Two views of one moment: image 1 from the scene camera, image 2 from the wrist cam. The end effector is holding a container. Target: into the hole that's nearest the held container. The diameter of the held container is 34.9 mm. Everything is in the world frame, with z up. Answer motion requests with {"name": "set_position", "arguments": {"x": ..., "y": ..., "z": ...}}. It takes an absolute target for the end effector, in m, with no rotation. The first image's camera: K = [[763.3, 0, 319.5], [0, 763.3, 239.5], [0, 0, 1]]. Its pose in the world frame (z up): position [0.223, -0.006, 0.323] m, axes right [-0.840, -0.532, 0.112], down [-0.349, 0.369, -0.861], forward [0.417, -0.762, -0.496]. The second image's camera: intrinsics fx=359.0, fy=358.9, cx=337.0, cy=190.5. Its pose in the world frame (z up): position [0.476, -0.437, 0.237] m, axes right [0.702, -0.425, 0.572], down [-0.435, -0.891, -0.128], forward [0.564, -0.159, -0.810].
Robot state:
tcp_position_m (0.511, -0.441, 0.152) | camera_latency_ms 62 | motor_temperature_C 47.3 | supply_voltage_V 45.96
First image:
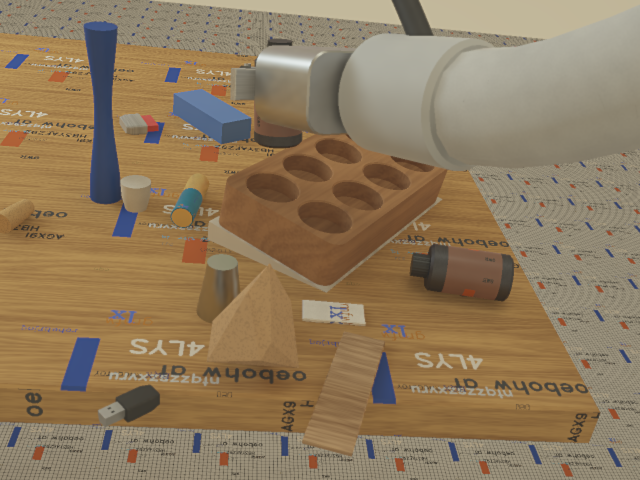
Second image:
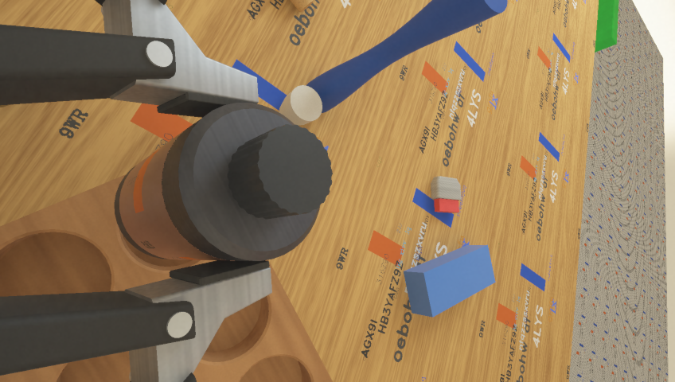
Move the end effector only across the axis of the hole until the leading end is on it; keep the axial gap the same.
{"name": "set_position", "arguments": {"x": 0.510, "y": -0.448, "z": 0.152}}
